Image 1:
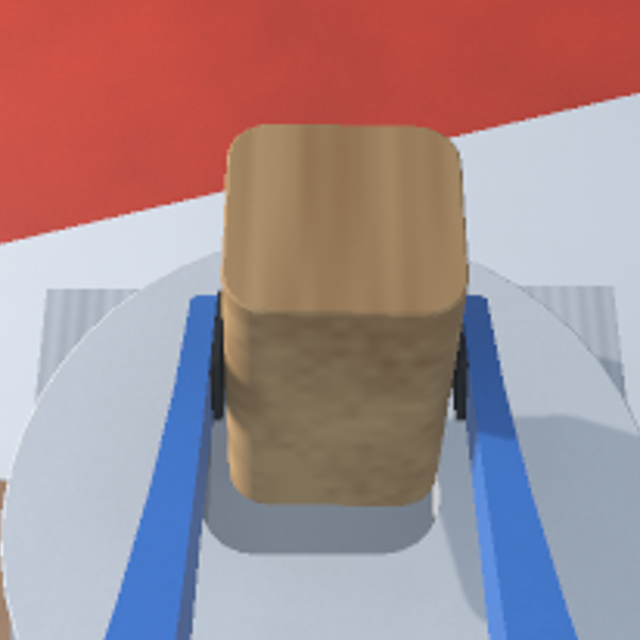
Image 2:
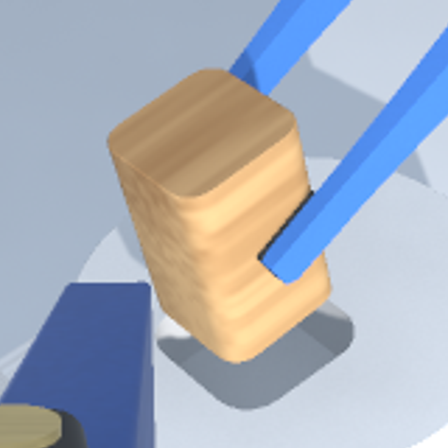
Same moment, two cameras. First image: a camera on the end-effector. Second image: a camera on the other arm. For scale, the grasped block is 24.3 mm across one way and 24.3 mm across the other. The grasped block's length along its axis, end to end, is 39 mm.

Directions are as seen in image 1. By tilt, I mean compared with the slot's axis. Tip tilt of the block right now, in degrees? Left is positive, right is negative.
+2°
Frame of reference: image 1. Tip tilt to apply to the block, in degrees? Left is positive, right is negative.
-2°
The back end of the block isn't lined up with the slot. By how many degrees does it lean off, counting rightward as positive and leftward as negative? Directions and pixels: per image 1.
+2°
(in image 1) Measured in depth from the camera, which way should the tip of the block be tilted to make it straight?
Away from the camera
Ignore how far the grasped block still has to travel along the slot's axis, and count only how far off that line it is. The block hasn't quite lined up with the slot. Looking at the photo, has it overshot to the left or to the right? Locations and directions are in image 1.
It has overshot to the right.
